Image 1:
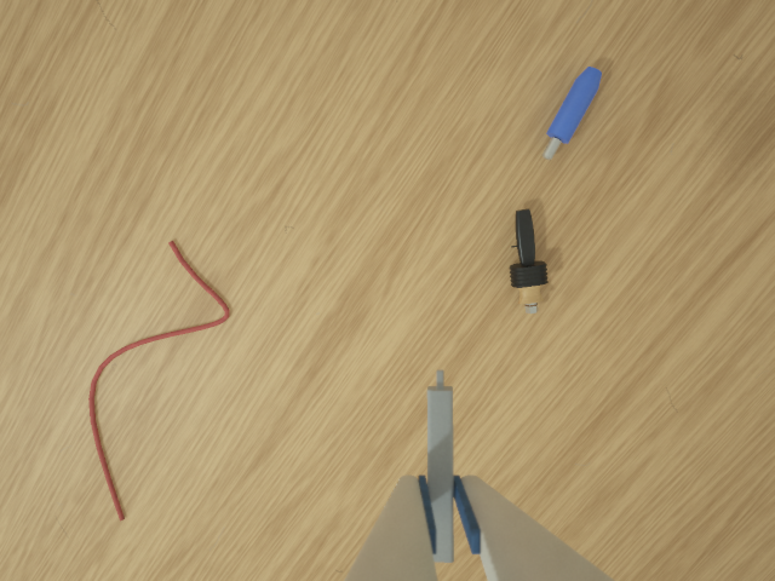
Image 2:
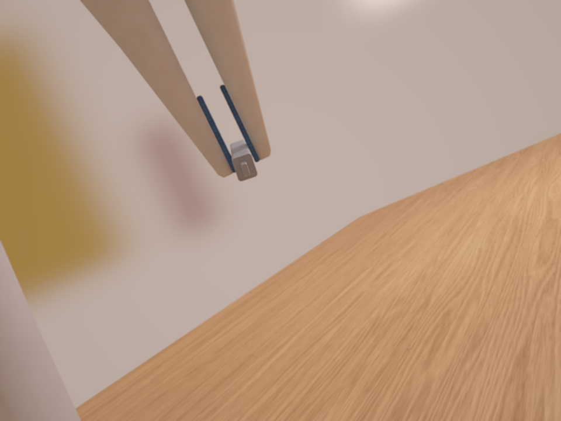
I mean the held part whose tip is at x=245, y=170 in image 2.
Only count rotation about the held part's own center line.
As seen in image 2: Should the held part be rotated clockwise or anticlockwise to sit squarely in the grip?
Anticlockwise
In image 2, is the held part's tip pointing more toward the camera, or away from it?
Toward
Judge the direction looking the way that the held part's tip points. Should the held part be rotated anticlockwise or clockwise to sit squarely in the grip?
Clockwise
